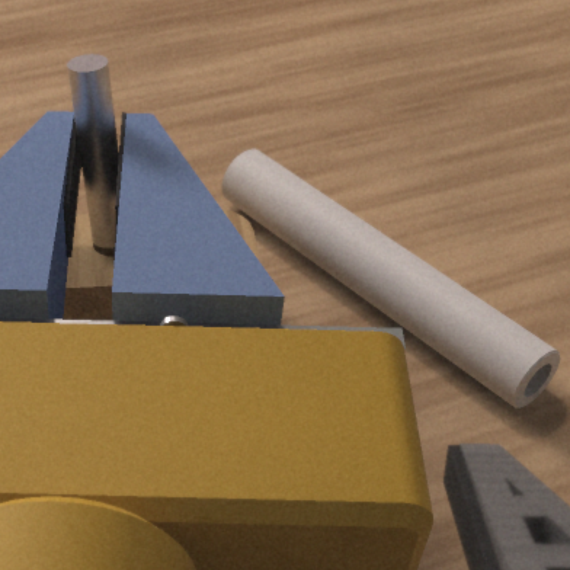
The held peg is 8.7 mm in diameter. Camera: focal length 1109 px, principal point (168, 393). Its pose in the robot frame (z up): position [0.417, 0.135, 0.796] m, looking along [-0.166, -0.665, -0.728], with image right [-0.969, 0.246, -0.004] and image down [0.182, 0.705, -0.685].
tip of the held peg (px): (110, 237)
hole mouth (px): (113, 243)
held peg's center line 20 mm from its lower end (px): (100, 162)
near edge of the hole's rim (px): (114, 256)
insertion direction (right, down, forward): [0.00, 0.69, 0.73]
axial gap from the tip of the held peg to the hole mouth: 2.3 mm
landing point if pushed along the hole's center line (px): (111, 245)
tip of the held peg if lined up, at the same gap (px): (113, 235)
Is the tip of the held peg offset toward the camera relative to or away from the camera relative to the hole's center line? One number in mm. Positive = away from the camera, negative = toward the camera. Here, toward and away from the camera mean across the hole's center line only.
-0.7
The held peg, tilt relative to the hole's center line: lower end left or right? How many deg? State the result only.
right, 4°
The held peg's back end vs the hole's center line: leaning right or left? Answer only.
left
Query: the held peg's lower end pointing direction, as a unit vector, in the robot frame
[-0.05, 0.12, -0.99]
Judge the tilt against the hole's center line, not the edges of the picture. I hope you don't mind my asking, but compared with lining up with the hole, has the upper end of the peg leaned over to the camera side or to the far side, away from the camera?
Far side
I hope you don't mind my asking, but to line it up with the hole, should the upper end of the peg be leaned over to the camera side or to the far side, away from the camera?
Camera side
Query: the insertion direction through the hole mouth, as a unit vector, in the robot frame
[0.00, 0.00, -1.00]
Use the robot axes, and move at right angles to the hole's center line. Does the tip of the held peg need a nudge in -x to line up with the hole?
yes
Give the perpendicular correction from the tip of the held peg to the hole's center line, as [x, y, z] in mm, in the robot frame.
[-0.8, -0.6, 0.0]
